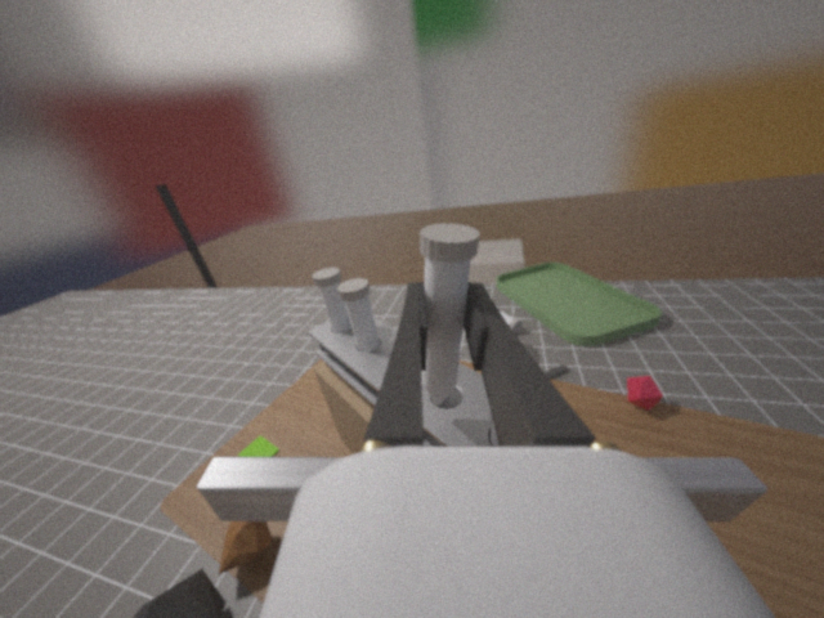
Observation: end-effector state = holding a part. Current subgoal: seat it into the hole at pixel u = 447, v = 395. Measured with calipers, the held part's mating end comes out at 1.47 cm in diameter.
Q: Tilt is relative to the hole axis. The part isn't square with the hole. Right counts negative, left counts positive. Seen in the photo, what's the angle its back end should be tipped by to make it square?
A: 8°

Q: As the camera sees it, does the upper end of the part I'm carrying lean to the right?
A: Yes

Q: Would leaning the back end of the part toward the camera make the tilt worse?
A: Yes

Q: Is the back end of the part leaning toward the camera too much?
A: Yes

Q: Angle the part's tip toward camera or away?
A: toward

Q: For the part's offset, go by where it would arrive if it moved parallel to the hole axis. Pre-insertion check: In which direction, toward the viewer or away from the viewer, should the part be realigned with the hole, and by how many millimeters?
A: Away from the viewer, 12 mm

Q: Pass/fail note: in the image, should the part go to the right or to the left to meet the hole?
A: To the right

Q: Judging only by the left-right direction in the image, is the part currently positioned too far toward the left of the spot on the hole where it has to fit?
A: Yes

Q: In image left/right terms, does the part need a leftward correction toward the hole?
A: No
